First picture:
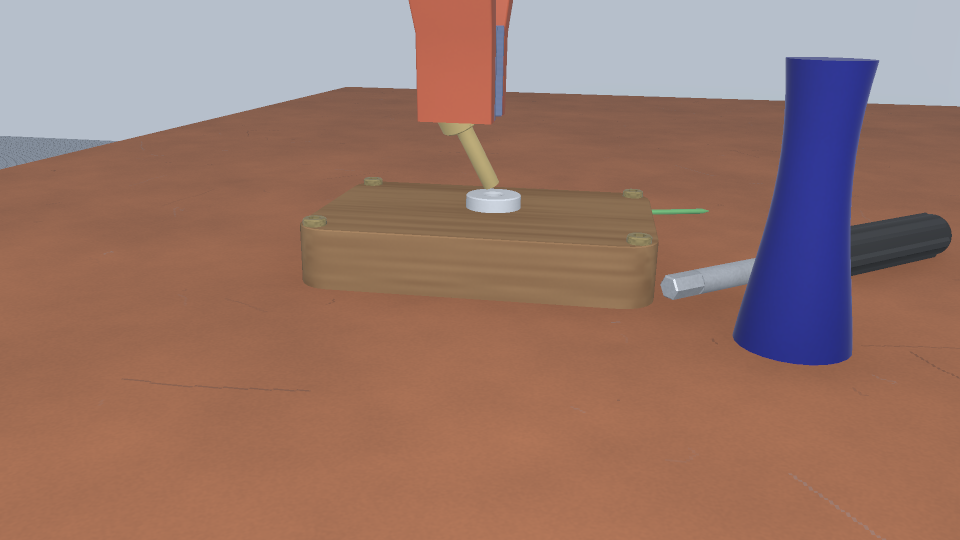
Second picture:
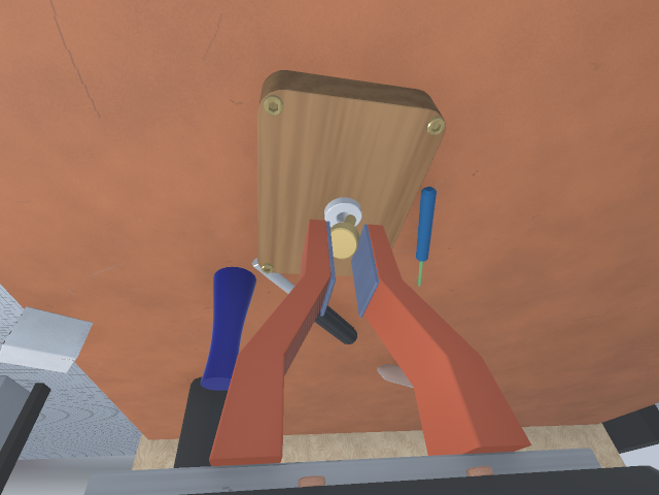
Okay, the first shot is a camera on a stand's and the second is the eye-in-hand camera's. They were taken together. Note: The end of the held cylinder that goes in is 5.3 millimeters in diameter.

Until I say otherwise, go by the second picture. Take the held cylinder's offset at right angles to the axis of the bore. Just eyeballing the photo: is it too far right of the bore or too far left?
It's too far right.

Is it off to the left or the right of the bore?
right

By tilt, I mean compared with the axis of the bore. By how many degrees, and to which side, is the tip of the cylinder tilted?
10° to the right

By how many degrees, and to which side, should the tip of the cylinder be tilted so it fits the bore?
10° to the left

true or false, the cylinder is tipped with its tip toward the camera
false
